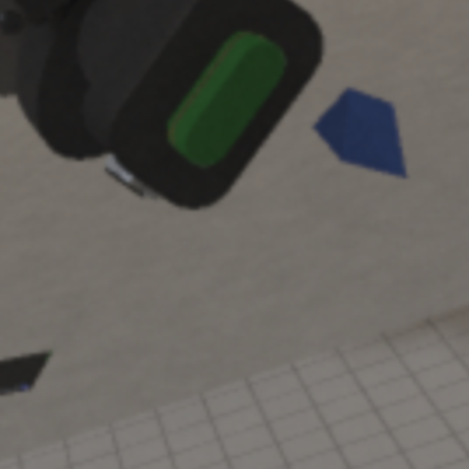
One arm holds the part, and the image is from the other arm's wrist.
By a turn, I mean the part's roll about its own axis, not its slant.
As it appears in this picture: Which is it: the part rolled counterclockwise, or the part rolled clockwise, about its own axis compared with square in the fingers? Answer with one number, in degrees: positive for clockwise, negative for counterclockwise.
-15

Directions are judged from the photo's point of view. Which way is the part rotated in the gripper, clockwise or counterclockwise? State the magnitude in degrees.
counterclockwise, 15°

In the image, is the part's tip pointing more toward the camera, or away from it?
toward

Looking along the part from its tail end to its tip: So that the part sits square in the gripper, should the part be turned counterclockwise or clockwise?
counterclockwise

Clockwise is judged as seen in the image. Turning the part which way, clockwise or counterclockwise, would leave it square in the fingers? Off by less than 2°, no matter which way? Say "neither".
clockwise
